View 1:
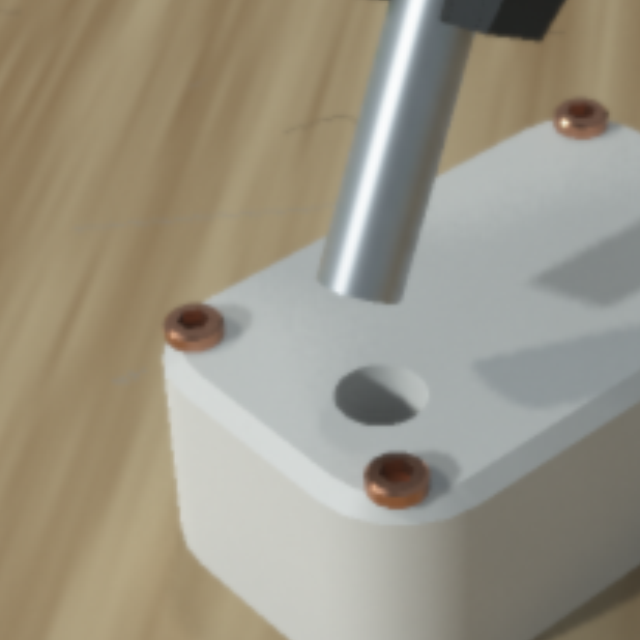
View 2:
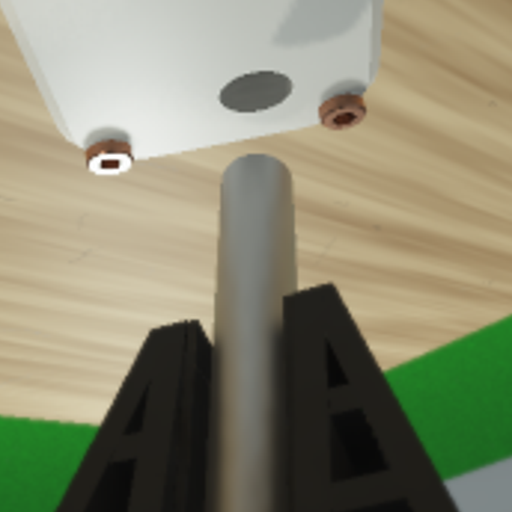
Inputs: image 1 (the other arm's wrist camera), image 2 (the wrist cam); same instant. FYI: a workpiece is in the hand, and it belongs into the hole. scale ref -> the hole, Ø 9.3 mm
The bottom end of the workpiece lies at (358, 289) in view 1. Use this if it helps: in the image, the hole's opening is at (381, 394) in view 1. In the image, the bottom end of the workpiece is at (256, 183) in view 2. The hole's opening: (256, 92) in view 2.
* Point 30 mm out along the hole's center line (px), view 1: (373, 139)
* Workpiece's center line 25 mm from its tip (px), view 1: (427, 34)
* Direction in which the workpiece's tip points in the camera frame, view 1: [-0.25, 0.95, 0.21]
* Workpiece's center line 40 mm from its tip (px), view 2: (256, 439)
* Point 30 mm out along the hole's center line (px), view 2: (305, 317)
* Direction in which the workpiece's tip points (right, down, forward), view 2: [0.00, -0.49, 0.87]
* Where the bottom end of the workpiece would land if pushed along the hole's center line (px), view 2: (239, 98)
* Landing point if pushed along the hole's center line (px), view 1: (362, 386)
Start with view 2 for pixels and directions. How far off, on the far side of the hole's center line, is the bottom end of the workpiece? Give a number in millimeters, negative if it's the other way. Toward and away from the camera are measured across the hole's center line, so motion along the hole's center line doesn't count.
0.5
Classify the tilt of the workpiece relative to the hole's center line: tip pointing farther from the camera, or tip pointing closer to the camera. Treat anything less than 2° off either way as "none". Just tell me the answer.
Farther
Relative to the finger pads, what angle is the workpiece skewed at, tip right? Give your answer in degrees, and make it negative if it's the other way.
0
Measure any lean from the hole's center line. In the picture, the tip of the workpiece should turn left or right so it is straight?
left
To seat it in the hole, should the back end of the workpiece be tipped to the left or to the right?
right
